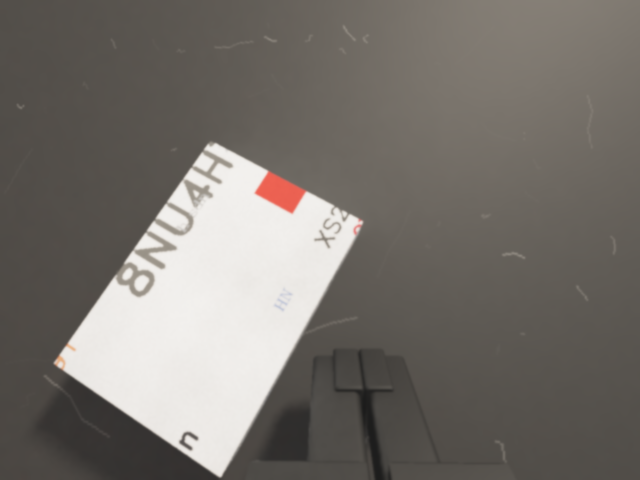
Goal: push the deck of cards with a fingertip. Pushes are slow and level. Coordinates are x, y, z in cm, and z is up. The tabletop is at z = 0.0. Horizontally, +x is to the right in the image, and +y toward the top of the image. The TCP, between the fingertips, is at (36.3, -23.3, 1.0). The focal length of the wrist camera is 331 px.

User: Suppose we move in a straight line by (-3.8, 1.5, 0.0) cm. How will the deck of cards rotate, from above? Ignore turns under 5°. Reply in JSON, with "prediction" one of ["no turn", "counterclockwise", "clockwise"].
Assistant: {"prediction": "clockwise"}

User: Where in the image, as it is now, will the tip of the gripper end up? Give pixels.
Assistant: (240, 321)

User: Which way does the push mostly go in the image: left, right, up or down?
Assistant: left

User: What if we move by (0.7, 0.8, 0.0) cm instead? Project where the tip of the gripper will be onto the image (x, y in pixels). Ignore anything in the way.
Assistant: (377, 344)

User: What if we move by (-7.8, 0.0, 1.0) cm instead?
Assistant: (94, 374)

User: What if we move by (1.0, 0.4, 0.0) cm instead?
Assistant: (389, 355)

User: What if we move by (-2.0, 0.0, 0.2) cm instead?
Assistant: (293, 371)
